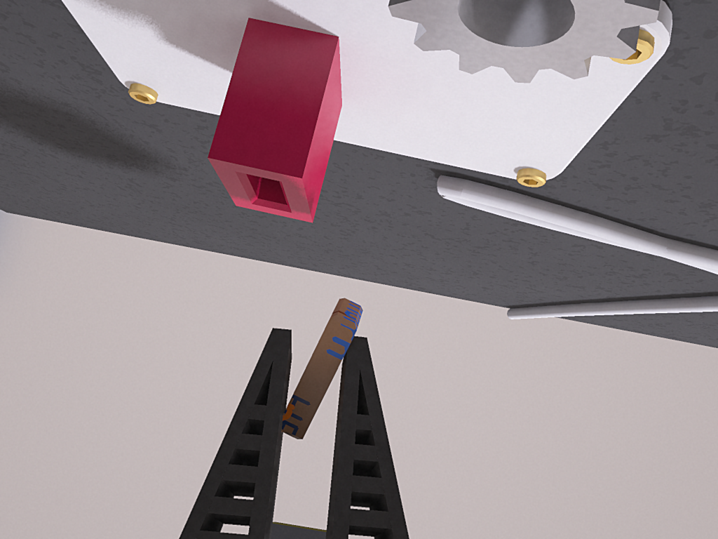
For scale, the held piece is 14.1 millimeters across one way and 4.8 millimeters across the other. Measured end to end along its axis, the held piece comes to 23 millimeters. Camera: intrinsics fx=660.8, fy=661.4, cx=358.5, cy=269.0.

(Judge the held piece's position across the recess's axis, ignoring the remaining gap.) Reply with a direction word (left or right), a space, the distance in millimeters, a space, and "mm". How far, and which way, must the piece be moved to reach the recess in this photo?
left 19 mm
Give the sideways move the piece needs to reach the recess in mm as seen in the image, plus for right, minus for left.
-19 mm
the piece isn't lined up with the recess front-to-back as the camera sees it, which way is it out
back, away from the camera
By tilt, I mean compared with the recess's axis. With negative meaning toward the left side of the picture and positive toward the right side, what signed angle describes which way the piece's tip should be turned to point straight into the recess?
-11°
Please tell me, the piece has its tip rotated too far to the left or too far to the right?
Too far to the right.
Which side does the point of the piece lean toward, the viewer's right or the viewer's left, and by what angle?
The viewer's right, 11°
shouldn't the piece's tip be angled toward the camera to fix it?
no
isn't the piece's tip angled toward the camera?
yes
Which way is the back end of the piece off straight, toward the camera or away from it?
Away from the camera, by 24°.
